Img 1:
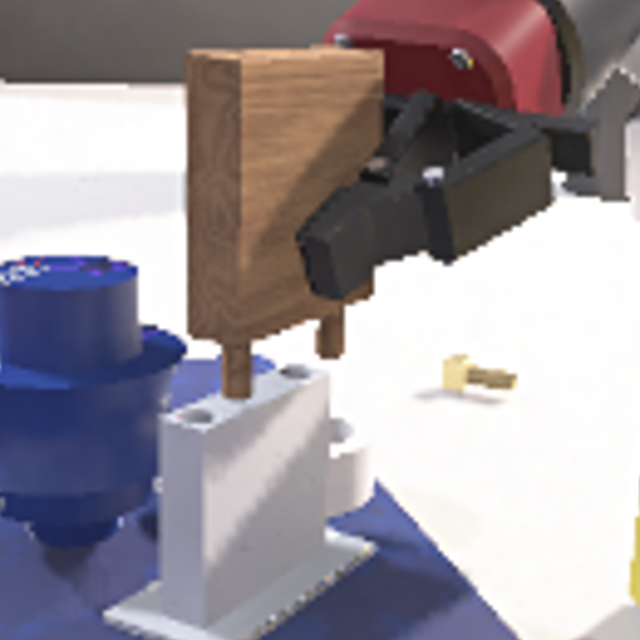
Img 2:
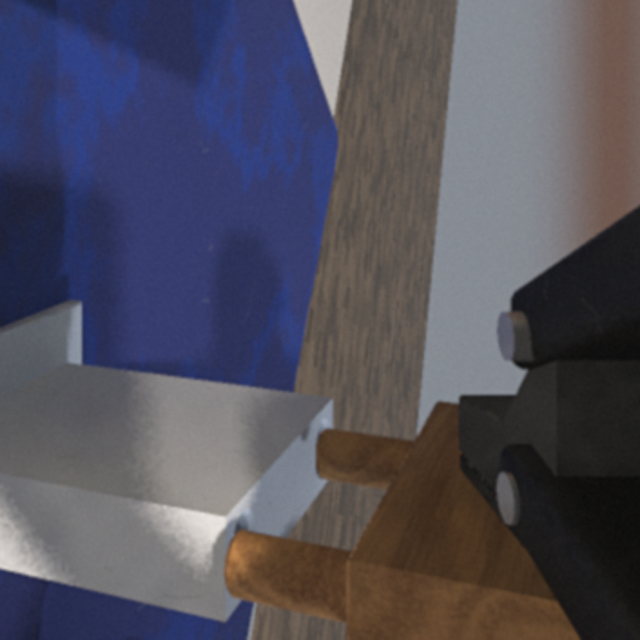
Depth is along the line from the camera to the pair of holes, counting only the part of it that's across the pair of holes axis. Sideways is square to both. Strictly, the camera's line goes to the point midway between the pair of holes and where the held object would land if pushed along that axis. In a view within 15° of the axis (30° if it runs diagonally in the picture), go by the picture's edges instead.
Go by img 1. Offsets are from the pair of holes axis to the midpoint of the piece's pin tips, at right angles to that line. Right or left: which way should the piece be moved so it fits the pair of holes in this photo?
left
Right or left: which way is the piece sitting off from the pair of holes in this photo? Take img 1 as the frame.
right
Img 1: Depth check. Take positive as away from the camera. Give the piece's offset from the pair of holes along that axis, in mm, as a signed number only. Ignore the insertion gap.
+6.0
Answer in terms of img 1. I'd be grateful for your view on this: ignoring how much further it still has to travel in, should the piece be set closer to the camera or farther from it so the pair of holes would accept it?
closer
